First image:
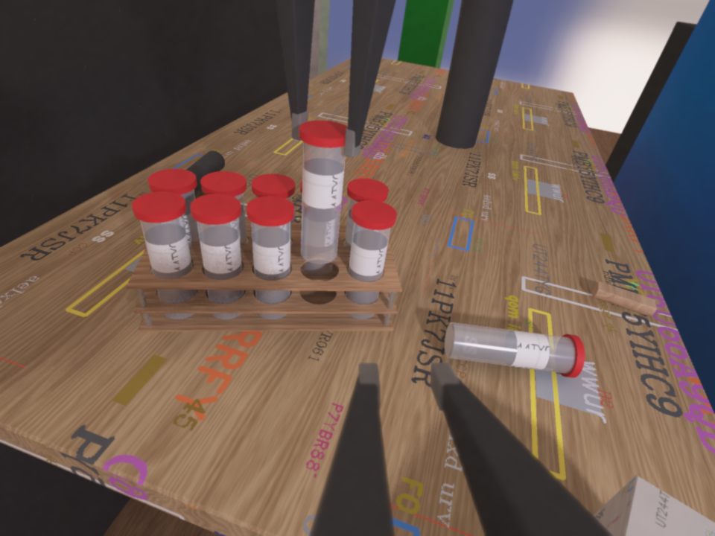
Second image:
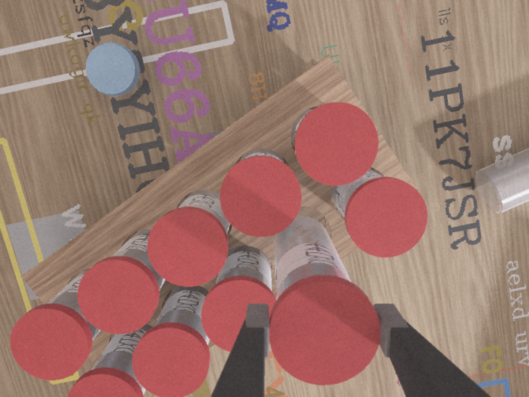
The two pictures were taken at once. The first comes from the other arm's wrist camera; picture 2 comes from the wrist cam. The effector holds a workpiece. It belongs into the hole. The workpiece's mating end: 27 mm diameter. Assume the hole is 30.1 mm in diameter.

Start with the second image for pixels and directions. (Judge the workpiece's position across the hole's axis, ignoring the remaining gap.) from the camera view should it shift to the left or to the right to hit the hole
to the right

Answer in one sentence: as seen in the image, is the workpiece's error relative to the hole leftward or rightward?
Its error is leftward.
